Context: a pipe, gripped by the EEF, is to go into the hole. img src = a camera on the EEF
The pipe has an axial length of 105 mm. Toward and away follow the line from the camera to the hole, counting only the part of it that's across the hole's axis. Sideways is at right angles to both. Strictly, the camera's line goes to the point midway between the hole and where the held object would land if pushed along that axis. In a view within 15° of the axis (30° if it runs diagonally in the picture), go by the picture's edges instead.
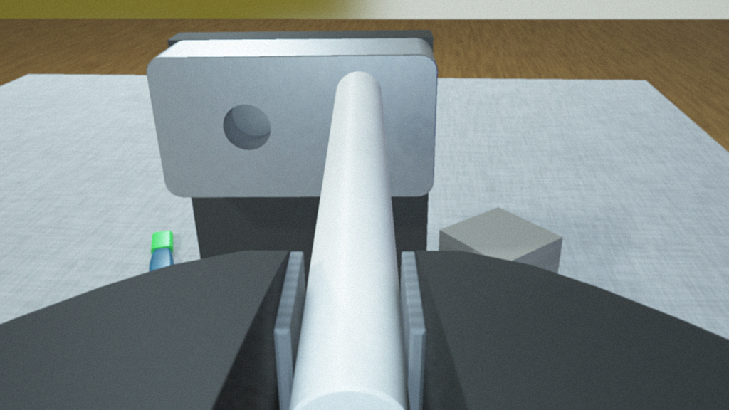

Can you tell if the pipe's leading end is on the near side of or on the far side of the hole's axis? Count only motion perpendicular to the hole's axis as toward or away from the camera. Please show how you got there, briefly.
Tip at [358, 94], hole at [246, 127]
Gap along the axis ≈ 15.2 mm
Pushed straight in, it lands at [361, 77]
Its miss has a component of 90.3 px to the near side
Scale that way ≈ 3.65 px/mm
Offset = 90.3 / 3.65 = 24.7 mm
Final answer: Near side
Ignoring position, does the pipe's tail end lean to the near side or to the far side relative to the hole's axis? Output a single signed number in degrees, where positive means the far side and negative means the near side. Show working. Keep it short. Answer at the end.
If it were straight, the pipe would be seen about 16° from end-on
It's seen about 16° from end-on
Its tail end leans 16 - 16 = 0°
Final answer: 0
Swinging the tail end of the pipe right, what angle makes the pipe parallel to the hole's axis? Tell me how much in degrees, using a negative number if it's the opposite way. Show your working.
Tip at [358, 94]
50 mm back along its center line: [356, 178]
If it were straight, that would be at [347, 179]
The difference has a component of 7.8 px right
At about 6.08 px/mm, that's 7.8 / 6.08 = 1.3 mm
Its tail end leans asin(1.3 / 50) = 1° that way, so its tip points left
Final answer: -1
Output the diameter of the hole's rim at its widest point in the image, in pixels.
49 px
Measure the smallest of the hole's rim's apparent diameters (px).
44 px
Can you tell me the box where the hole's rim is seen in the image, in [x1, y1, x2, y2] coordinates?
[223, 104, 270, 149]
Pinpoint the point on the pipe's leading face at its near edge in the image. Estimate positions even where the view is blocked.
[368, 73]
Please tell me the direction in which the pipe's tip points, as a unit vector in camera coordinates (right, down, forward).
[0.00, -0.43, 0.90]
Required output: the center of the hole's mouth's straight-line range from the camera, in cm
17.3 cm
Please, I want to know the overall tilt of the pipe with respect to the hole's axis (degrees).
2 degrees
